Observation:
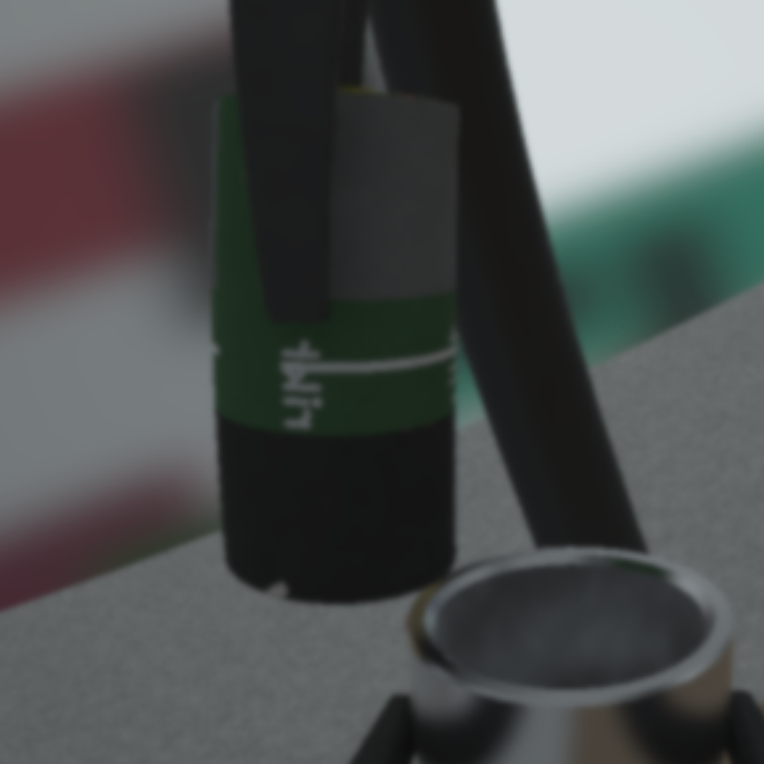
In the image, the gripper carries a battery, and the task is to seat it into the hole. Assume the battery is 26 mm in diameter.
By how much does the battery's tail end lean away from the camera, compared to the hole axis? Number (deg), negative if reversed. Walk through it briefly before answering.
Tip at [340, 556]
30 mm back along its center line: [333, 292]
If it were straight, that would be at [323, 293]
The difference has a component of 1.0 px away from the camera
At about 1.72 px/mm, that's 1.0 / 1.72 = 0.6 mm
Its tail end leans asin(0.6 / 30) = 1° that way, so its tip points toward the camera
So: 1
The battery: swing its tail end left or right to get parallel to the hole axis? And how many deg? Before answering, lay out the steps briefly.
Tip at [340, 556]
30 mm back along its center line: [333, 292]
If it were straight, that would be at [323, 293]
The difference has a component of 9.0 px right
At about 9.35 px/mm, that's 9.0 / 9.35 = 1.0 mm
Its tail end leans asin(1.0 / 30) = 2° that way, so its tip points left
So: 2° left
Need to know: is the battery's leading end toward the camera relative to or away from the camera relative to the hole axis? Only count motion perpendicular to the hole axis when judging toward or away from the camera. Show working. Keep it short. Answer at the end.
Tip at [340, 556], hole at [569, 612]
Gap along the axis ≈ 3.2 mm
Pushed straight in, it lands at [342, 581]
Its miss has a component of 40.1 px away from the camera
Scale that way ≈ 4.18 px/mm
Offset = 40.1 / 4.18 = 9.6 mm
So: away
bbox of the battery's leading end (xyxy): [225, 515, 456, 607]
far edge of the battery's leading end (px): [350, 515]
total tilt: 2°
